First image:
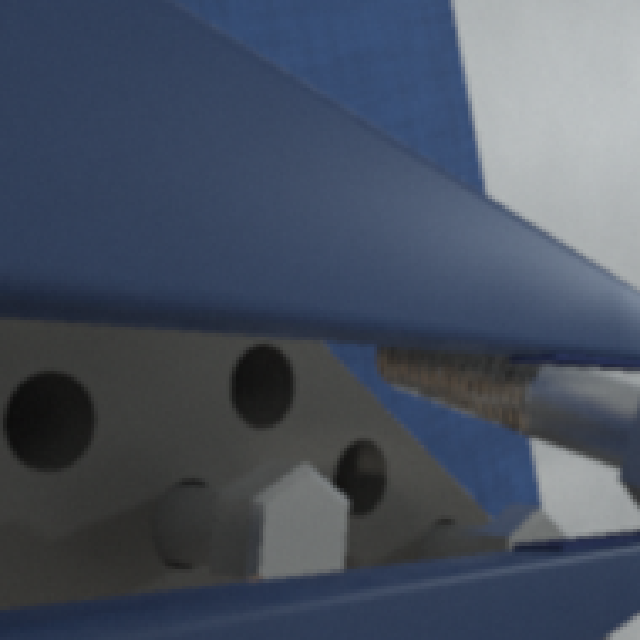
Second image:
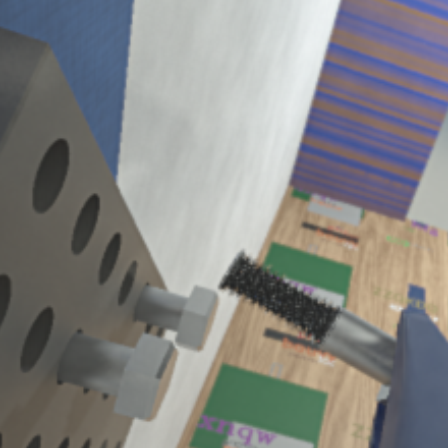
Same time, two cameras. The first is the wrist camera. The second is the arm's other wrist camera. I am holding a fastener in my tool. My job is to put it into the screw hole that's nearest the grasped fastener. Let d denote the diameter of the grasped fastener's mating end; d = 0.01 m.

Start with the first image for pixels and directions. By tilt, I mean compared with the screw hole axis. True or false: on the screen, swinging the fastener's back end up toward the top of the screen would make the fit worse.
False
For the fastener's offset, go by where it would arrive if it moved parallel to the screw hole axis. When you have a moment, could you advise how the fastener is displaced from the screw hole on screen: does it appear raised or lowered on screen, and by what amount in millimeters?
Raised, 5.9 mm
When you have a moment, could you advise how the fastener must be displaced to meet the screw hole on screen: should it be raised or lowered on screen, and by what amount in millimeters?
Lowered, 5.9 mm
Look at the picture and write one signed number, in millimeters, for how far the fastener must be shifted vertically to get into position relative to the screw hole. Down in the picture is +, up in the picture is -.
+5.9 mm
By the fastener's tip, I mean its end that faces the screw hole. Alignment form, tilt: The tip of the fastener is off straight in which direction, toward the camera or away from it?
The tip is off straight by 4° away from the camera.
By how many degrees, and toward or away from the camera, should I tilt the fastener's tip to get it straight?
4 degrees, toward the camera.
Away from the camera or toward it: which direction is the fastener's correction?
Away from the camera.
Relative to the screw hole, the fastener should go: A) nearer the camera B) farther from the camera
B
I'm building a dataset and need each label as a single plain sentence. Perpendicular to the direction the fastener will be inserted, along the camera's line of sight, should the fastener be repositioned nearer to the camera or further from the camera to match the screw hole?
It should be repositioned further from the camera.
